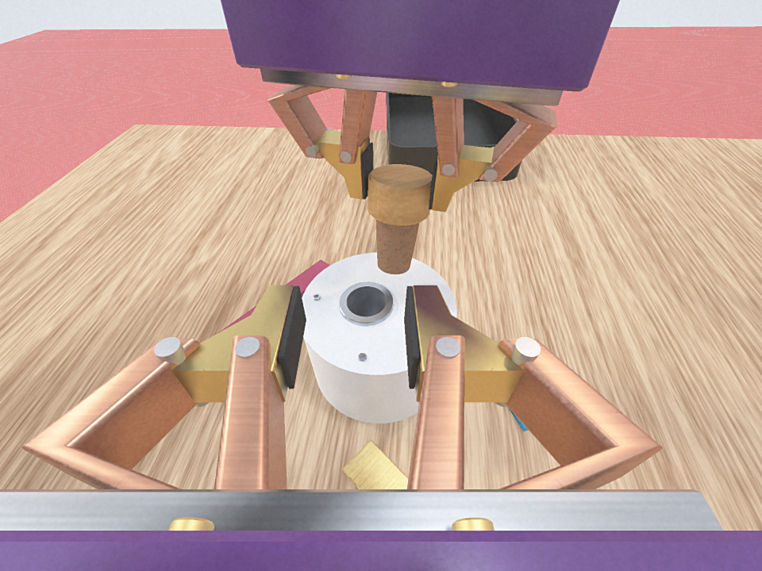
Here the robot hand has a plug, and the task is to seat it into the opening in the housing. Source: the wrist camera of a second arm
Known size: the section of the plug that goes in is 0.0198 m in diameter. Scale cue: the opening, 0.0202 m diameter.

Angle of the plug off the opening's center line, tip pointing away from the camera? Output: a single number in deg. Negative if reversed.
-8
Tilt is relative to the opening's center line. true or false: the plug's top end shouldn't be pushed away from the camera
true
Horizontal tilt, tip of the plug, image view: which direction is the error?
Left
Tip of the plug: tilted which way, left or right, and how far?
4° to the left
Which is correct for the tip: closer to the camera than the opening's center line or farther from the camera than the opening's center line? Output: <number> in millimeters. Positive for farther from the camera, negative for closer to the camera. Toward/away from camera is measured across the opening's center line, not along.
+12
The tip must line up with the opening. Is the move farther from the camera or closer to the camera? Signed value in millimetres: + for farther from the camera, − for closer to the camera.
-12
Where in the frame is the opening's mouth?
(366, 300)
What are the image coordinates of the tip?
(393, 264)
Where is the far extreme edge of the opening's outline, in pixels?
(366, 286)
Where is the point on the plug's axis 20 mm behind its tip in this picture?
(396, 229)
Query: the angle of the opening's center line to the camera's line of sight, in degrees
41
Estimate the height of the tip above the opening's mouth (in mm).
13
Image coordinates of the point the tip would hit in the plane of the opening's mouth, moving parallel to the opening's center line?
(393, 283)
